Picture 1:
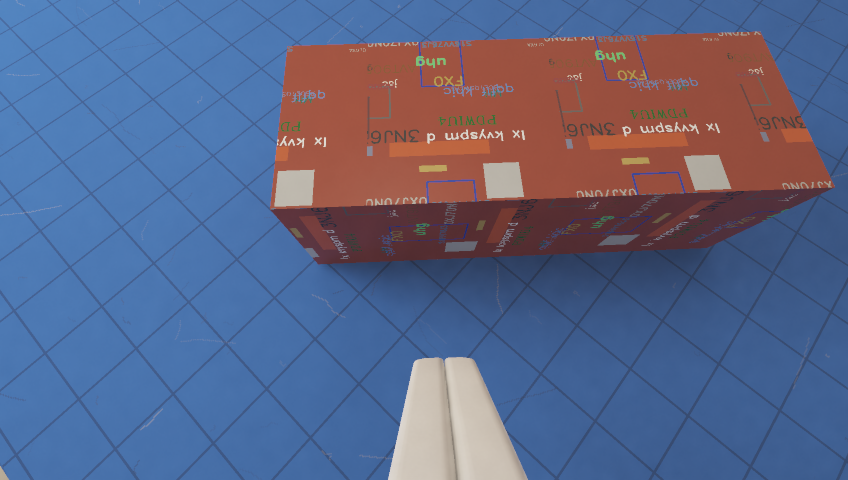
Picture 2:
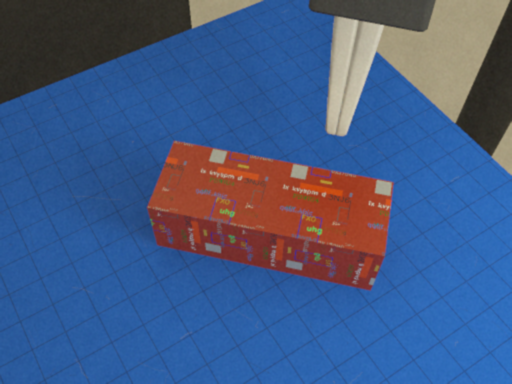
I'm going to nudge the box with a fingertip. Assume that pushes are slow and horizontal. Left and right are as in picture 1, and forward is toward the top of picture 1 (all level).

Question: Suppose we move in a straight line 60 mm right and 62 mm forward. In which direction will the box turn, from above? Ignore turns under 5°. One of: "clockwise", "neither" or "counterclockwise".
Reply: counterclockwise

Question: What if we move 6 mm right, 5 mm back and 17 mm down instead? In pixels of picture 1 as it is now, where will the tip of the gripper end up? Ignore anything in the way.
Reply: (461, 392)

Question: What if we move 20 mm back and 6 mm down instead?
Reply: (444, 458)

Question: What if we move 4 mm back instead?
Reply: (444, 387)

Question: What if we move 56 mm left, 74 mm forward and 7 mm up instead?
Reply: (251, 105)

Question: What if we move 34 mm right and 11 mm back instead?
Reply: (588, 420)

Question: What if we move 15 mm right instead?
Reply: (504, 371)
